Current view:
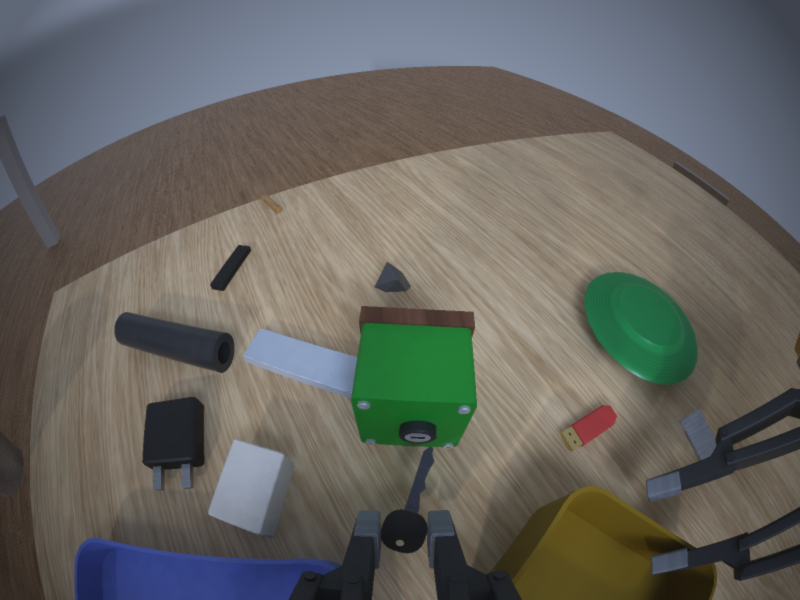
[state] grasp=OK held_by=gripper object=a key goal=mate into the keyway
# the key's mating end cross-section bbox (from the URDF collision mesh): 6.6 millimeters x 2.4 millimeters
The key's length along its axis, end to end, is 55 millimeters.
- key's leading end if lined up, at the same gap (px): [417, 445]
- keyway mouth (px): [417, 437]
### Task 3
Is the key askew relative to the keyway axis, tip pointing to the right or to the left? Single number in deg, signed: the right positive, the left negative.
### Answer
16
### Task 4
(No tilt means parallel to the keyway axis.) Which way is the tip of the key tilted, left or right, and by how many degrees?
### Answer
Right, 16 degrees
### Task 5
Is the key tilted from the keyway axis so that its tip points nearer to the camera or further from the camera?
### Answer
nearer
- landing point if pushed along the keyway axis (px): [431, 439]
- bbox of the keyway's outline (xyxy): [410, 436, 425, 439]
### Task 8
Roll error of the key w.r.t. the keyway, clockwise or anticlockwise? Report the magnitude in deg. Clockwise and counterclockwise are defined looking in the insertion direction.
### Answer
Can't tell exactly from this view: somewhere between 7 degrees clockwise and 27 degrees anticlockwise. A closer look or another angle would help.
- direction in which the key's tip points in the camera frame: [0.31, -0.85, 0.43]
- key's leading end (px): [431, 447]
